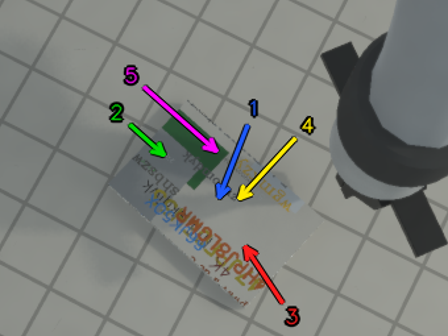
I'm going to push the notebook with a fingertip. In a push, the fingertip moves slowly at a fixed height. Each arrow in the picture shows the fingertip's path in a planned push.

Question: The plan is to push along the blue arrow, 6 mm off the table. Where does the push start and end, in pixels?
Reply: From (247, 126) to (219, 196)

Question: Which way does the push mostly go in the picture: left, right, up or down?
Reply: down

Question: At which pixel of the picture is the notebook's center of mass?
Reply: (215, 203)

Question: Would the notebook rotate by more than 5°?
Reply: No
